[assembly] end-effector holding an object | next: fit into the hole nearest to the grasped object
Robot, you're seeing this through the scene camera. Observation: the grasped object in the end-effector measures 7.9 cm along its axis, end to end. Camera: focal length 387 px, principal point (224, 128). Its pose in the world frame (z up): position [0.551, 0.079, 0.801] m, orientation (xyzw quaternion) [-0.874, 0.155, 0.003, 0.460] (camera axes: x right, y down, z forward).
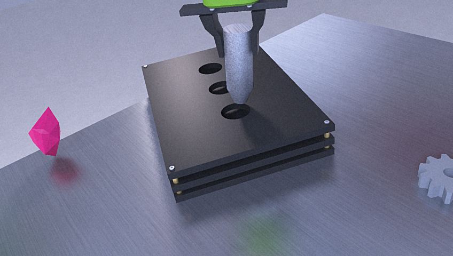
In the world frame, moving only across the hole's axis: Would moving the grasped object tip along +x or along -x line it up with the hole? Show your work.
Move right ≈ -6.9 mm, along [0.98, -0.22, 0.00]
Move to the far side ≈ -11.0 mm, along [0.22, 0.98, 0.00]
x: -6.9 × 0.98 + -11.0 × 0.22 = -9.2 mm
Final answer: -x
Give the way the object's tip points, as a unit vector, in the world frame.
[-0.09, -0.01, -1.00]
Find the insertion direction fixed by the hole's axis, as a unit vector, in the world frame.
[0.00, 0.00, -1.00]
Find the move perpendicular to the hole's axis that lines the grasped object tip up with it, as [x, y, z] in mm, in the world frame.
[-9.1, -9.2, 0.0]
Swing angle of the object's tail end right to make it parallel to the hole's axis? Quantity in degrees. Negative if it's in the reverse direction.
-5
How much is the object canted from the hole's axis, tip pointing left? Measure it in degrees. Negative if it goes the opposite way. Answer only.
5
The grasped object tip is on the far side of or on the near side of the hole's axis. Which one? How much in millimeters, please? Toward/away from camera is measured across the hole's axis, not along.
11.0 mm to the far side
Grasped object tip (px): (240, 100)
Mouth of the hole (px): (235, 110)
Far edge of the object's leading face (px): (240, 97)
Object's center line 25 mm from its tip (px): (239, 79)
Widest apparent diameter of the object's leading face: 13 px
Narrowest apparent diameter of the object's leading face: 6 px
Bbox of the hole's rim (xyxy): [221, 102, 250, 119]
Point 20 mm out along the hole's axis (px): (233, 94)
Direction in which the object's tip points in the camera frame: [0.06, 0.83, 0.55]
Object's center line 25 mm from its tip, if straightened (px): (237, 80)
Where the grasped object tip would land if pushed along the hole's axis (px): (241, 104)
